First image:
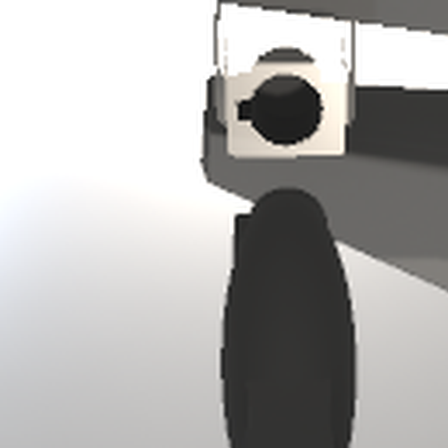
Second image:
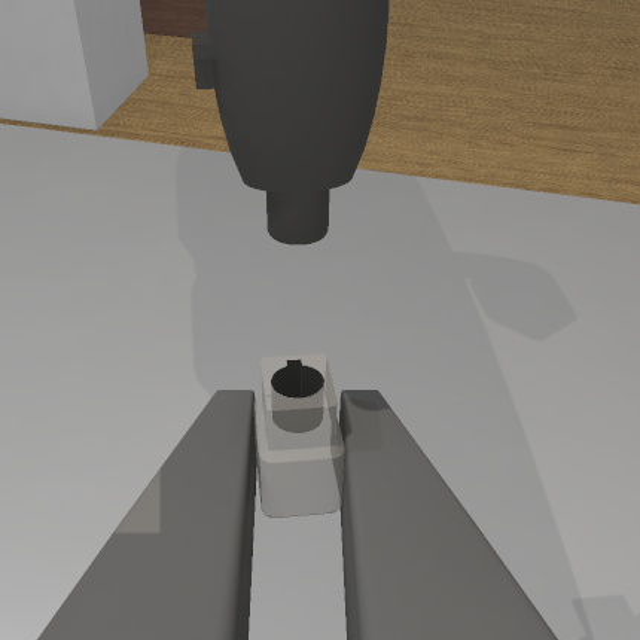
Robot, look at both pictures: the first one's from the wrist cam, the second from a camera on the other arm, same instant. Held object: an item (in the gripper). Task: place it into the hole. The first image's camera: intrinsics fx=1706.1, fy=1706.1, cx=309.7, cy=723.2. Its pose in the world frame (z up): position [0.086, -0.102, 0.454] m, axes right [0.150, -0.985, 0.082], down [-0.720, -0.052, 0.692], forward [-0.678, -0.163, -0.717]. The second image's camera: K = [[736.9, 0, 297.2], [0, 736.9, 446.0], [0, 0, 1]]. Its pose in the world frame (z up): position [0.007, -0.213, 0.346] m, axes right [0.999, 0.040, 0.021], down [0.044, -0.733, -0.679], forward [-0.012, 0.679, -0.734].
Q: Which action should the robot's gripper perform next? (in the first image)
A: It's lined up and straight, so push it straight in.
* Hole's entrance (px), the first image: (285, 110)
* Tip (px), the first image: (287, 222)
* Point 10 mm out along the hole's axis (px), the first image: (286, 151)
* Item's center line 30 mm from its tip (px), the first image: (289, 388)
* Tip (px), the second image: (297, 230)
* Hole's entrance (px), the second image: (297, 381)
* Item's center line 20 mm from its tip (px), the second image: (297, 69)
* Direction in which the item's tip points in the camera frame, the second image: [0.00, 0.73, 0.69]
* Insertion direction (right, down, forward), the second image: [0.00, 0.73, 0.69]
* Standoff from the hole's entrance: 25.5 mm
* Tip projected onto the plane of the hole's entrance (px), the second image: (297, 381)
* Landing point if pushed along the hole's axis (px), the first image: (285, 110)
